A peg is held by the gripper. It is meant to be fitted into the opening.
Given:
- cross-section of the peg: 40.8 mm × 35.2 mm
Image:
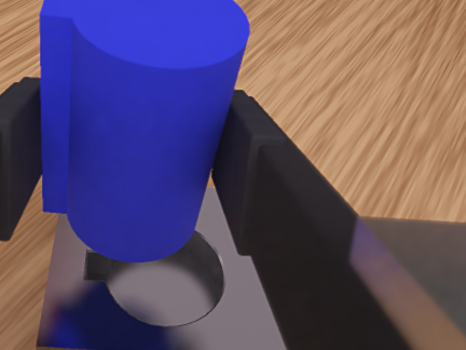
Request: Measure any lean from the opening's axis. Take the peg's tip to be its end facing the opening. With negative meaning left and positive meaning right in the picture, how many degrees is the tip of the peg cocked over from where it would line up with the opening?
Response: -2°
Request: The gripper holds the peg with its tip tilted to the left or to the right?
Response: The tip is tilted to the left.
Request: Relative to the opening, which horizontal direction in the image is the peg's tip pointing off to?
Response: Left
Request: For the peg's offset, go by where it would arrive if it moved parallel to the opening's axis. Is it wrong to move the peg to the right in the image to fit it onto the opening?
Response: No
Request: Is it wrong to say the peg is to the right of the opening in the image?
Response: Yes
